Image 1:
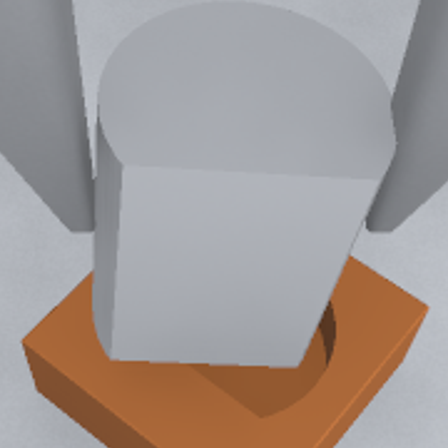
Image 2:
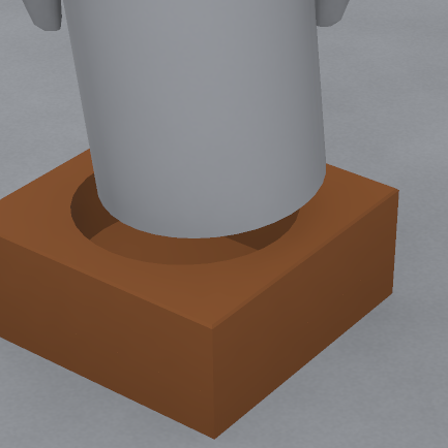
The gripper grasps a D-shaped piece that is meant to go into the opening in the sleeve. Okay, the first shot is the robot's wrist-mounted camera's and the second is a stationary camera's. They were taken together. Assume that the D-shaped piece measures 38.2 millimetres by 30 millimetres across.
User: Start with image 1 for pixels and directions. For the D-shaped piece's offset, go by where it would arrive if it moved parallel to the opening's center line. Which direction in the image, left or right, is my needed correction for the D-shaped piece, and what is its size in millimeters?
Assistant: Right, 4 mm

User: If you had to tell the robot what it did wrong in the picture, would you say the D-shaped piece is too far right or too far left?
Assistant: I'd say it's too far left.

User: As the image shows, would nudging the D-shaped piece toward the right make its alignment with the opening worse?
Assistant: No

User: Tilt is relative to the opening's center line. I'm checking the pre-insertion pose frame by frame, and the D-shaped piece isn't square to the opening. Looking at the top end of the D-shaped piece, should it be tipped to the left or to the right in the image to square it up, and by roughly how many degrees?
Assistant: To the left, about 5°

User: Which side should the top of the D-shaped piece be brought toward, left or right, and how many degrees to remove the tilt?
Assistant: Left, 5°

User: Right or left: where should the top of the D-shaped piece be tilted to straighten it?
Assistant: left

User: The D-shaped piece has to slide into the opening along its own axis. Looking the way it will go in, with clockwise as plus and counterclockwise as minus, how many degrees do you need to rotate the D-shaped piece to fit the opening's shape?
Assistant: +40°

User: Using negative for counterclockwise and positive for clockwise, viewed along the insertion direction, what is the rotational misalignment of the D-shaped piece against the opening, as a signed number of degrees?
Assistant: -40°

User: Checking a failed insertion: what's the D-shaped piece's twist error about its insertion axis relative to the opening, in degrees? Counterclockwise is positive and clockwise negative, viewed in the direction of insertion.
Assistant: 40°

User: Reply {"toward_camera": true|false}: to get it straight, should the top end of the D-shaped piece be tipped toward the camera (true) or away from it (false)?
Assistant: {"toward_camera": true}

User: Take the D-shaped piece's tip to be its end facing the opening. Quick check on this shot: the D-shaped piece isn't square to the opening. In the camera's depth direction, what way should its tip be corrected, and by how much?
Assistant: Away from the camera, 2°

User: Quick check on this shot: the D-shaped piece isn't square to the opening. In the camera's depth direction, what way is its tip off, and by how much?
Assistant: Toward the camera, 2°
